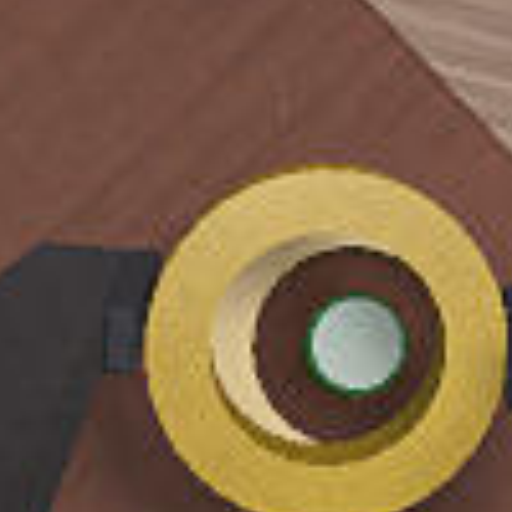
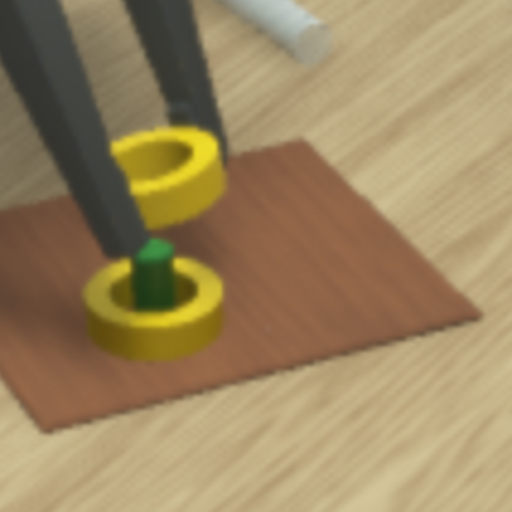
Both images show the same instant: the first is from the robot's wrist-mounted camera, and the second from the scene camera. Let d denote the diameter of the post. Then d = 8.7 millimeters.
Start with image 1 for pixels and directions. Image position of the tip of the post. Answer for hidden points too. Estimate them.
[357, 343]
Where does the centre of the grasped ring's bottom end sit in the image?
[323, 333]
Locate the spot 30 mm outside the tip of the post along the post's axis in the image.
[376, 330]
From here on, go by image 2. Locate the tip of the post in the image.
[151, 249]
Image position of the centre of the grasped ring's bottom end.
[158, 197]
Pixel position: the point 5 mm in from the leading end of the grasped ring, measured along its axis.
[152, 174]
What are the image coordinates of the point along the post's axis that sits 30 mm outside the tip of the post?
[145, 110]
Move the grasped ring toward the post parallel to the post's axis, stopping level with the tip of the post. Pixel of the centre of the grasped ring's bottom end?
[159, 242]
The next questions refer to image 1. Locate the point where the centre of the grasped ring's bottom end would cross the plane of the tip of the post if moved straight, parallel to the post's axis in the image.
[320, 337]
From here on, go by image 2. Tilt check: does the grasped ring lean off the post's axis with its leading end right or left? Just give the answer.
Right
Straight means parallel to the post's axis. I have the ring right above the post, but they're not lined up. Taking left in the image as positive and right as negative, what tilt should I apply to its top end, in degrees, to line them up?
-10°
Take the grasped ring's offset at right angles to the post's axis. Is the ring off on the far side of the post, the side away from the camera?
Yes
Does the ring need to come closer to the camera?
Yes.
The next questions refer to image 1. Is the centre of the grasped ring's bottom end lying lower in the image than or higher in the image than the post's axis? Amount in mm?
0.5 mm higher
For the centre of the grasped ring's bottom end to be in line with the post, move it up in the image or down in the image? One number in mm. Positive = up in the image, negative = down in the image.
-0.5
